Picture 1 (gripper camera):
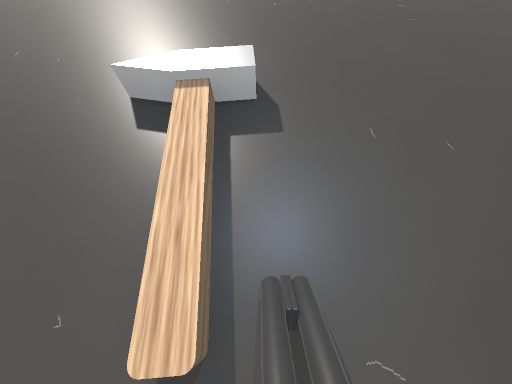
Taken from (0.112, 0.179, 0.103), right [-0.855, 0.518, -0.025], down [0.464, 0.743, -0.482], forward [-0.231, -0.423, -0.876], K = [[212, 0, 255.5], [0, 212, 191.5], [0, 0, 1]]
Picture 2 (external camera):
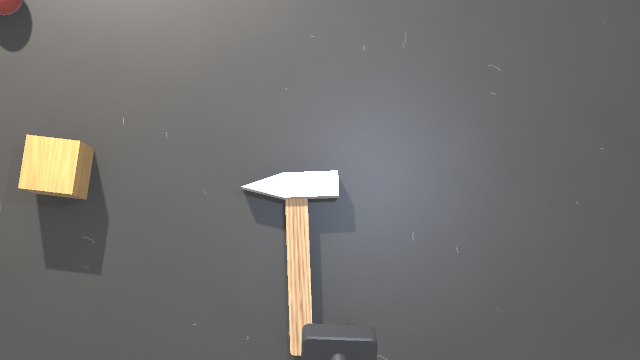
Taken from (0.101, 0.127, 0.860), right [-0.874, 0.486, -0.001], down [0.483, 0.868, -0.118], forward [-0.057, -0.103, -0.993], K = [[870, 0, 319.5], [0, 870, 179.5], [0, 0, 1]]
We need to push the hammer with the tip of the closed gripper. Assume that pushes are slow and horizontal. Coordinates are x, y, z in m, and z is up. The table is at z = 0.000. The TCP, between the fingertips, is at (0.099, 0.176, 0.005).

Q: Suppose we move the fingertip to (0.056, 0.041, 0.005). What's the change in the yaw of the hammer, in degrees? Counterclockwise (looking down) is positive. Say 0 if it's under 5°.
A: 14
